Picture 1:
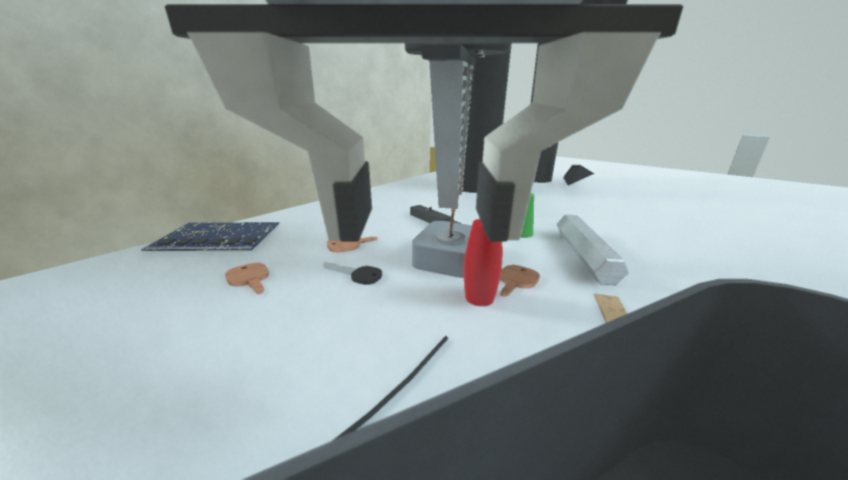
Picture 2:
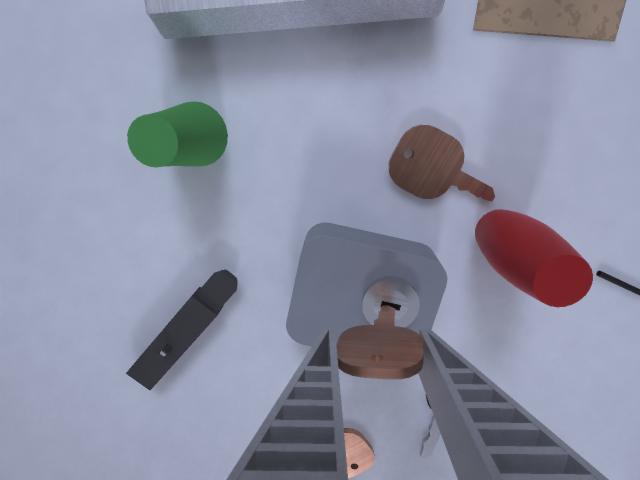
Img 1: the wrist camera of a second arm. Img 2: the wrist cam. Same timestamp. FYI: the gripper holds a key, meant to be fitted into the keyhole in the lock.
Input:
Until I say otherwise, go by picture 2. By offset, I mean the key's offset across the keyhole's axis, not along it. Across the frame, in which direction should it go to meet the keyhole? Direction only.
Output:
right
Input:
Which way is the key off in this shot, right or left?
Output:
It's off to the left.
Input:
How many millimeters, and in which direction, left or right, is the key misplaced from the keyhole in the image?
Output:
2 mm, left
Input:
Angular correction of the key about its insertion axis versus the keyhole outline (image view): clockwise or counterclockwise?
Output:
clockwise
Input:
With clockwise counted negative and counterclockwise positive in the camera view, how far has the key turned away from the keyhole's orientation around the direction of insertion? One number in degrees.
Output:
+16°
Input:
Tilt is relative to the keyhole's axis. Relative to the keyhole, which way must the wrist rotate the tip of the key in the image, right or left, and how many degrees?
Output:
Left, 9 degrees
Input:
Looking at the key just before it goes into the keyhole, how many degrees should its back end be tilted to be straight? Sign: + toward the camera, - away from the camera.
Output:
-5°
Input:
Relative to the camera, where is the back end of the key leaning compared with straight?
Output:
Toward the camera
